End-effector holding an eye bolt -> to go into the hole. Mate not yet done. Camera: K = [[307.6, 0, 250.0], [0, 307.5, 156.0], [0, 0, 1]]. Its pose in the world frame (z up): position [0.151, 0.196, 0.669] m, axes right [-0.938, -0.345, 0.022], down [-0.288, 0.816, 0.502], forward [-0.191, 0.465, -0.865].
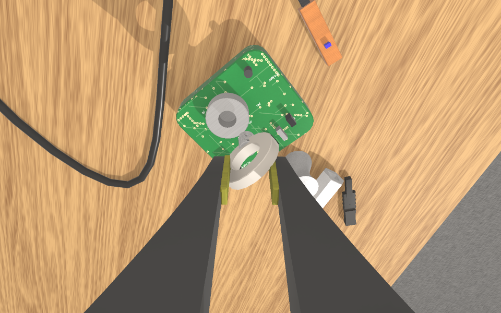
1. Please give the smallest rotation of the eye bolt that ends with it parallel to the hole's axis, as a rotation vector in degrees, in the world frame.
[0, 3, 0]
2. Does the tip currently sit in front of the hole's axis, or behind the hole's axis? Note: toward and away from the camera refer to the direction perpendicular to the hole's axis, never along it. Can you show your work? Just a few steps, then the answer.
Tip at (246, 138), hole at (227, 119)
Gap along the axis ≈ 10.8 mm
Pushed straight in, it lands at (246, 128)
Its miss has a component of 8.1 px away from the viewer
Scale that way ≈ 1.83 px/mm
Offset = 8.1 / 1.83 = 4.4 mm
Answer: behind
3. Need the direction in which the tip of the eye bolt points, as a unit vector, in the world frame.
[0.04, 0.00, -1.00]
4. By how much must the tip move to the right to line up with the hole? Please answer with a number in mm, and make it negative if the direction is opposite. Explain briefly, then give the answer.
Tip at (246, 138), hole at (227, 119)
Gap along the axis ≈ 10.8 mm
Pushed straight in, it lands at (246, 128)
Its miss has a component of 19.3 px to the right
Scale that way ≈ 2.0 px/mm
Offset = 19.3 / 2.0 = 9.6 mm
Answer: -9.6
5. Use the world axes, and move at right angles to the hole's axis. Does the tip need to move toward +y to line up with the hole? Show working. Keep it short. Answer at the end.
Move to the right ≈ -9.6 mm, along [-0.96, -0.29, 0.00]
Move away from the viewer ≈ -4.4 mm, along [-0.29, 0.96, 0.00]
y: -9.6 × -0.29 + -4.4 × 0.96 = -1.4 mm
Answer: no
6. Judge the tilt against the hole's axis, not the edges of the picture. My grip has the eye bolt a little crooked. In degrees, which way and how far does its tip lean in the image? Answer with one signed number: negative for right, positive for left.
2°
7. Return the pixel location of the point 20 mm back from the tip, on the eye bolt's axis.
(248, 160)
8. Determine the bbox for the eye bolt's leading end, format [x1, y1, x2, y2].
[238, 130, 254, 145]
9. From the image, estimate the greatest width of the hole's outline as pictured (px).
18
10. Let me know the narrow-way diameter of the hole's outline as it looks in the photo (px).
17
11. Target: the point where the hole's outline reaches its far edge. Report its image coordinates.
(227, 127)
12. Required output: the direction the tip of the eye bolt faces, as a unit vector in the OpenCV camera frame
[-0.06, -0.51, 0.86]
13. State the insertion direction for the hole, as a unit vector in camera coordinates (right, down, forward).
[-0.02, -0.50, 0.86]
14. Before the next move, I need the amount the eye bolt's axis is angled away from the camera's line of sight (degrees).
28
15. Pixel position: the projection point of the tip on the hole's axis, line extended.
(226, 128)
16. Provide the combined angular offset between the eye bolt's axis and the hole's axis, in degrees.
3
